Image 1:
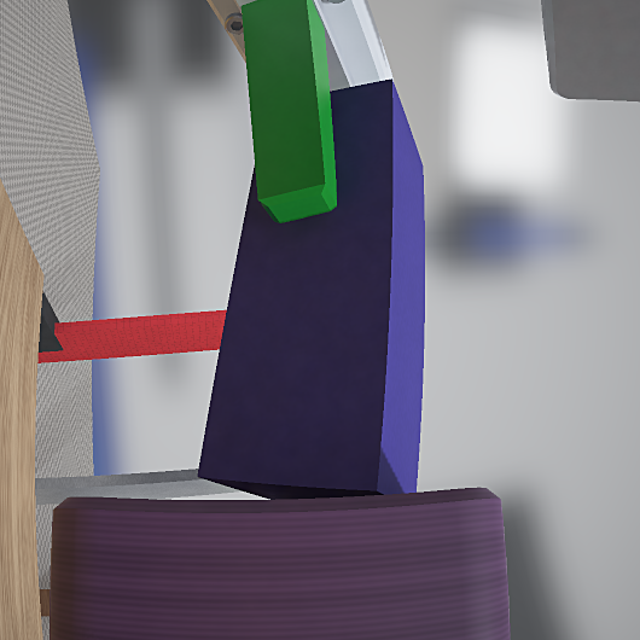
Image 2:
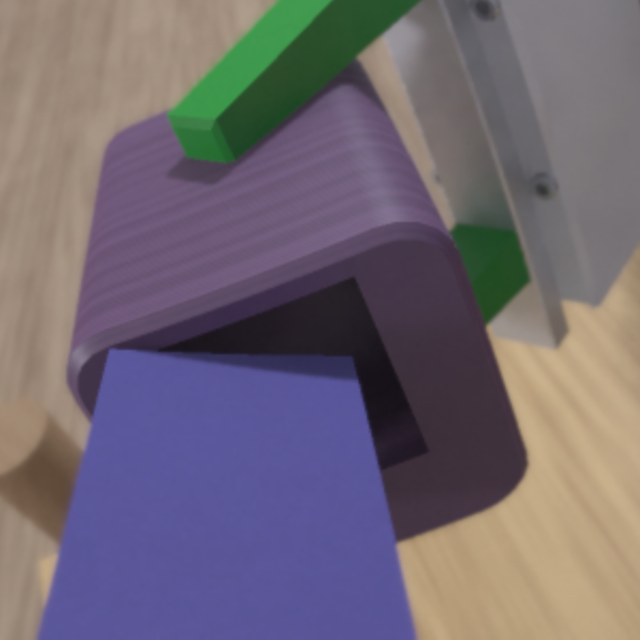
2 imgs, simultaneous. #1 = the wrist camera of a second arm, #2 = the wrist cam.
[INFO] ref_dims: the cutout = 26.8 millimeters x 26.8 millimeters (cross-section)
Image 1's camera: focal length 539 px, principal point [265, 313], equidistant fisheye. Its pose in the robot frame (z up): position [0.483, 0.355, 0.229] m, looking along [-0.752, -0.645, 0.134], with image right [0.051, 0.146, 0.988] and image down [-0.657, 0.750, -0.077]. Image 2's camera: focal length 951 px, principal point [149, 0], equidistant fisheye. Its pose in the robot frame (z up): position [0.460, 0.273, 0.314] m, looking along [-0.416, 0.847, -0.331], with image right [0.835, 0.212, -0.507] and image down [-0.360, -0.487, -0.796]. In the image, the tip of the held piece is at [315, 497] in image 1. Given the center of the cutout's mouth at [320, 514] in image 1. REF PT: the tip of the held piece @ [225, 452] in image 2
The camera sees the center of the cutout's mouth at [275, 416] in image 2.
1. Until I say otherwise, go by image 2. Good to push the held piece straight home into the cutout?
No. Swing the held piece's back end 9° away from the viewer, pivoting on its tip. Turn it 25° anticlockwise, as seen from its back end. Shift the held piece 5.5 mm to the right and 1.9 mm toward the viewer. Then push it straight in.
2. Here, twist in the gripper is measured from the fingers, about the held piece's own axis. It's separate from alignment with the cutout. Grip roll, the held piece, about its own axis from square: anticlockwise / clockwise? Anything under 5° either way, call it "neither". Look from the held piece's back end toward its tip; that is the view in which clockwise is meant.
neither
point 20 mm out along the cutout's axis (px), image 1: [313, 369]
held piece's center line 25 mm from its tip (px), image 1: [332, 333]
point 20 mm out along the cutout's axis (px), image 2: [292, 557]
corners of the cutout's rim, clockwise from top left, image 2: [103, 367], [354, 276], [429, 452], [207, 527]
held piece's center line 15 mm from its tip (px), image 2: [224, 542]
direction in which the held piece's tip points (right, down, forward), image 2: [0.08, -0.13, 0.99]
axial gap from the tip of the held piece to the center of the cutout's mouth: 2.9 mm
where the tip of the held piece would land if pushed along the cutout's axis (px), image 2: [224, 434]
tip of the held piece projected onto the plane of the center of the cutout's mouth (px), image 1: [315, 517]
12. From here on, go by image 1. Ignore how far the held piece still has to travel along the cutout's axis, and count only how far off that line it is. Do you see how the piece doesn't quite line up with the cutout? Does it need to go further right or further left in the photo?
It needs to go further right.
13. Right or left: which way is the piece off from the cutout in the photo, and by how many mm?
Left, 0.6 mm
